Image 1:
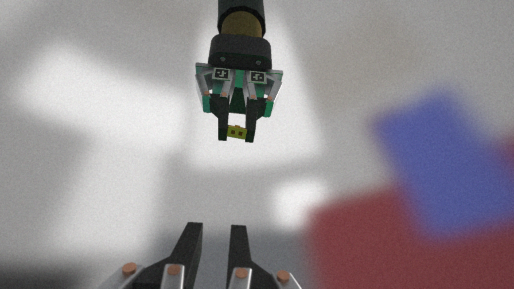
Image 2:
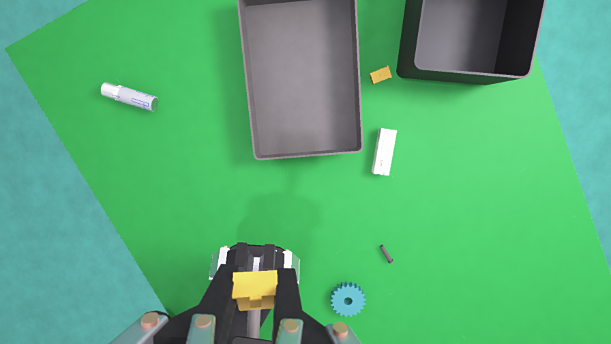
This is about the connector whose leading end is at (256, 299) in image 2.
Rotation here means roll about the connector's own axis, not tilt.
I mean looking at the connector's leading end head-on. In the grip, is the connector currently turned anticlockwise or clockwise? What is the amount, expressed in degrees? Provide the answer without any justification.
clockwise, 7 degrees
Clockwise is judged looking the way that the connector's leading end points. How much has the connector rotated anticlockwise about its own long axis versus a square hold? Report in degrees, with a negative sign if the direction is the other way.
7
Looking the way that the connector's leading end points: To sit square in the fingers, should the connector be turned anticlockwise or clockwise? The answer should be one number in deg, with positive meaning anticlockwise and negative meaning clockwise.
-7
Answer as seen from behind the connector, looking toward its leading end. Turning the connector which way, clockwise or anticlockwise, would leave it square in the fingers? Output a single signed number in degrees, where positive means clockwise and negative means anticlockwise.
7
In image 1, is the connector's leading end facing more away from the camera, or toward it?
toward
